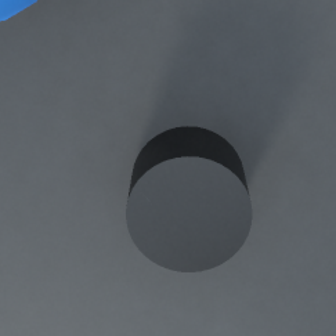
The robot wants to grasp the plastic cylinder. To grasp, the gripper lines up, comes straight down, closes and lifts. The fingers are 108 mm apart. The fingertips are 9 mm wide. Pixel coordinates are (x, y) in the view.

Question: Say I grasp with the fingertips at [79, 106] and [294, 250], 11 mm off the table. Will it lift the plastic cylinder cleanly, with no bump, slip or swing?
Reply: Yes.
